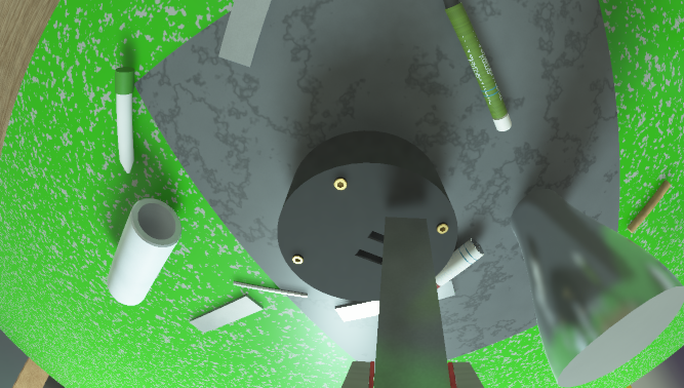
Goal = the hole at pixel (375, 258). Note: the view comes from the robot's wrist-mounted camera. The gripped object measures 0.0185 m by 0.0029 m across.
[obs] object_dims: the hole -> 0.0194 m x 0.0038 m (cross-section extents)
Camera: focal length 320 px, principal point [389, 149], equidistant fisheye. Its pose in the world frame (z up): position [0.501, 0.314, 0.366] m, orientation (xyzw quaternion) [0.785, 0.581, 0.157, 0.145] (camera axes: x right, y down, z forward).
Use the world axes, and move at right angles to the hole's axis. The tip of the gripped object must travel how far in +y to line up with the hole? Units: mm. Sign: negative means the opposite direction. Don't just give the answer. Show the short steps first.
Move right ≈ -16.7 mm, along [0.19, 0.98, 0.00]
Move away from the camera ≈ 25.6 mm, along [0.98, -0.19, 0.00]
y: -16.7 × 0.98 + 25.6 × -0.19 = -21.2 mm
So: -21.2

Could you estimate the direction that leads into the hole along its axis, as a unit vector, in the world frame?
[0.00, 0.00, -1.00]

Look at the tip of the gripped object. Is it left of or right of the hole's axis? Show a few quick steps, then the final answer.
Tip at [405, 220], hole at [375, 258]
Gap along the axis ≈ 4.1 mm
Pushed straight in, it lands at [404, 215]
Its miss has a component of 34.5 px right
Scale that way ≈ 2.06 px/mm
Offset = 34.5 / 2.06 = 16.7 mm
So: right

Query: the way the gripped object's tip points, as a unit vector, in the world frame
[0.13, 0.07, -0.99]

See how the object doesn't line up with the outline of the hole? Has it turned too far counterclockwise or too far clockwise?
counterclockwise

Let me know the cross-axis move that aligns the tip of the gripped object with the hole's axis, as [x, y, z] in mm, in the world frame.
[22.0, -21.3, 0.0]

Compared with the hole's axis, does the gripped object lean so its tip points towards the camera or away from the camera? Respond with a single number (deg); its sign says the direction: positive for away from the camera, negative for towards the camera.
7

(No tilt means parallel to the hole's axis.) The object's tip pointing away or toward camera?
away

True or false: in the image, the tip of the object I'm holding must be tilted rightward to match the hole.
False

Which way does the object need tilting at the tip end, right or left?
Left

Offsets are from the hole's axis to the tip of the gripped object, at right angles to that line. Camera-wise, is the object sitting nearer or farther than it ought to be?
nearer

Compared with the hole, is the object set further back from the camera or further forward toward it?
Further forward

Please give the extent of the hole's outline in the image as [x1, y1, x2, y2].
[356, 249, 393, 266]

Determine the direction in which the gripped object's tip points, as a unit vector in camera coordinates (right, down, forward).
[0.02, -0.31, 0.95]

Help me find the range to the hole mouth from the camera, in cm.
16.6 cm

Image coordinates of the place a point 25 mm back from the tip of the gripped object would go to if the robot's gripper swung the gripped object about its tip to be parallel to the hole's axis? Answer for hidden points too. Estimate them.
[413, 258]
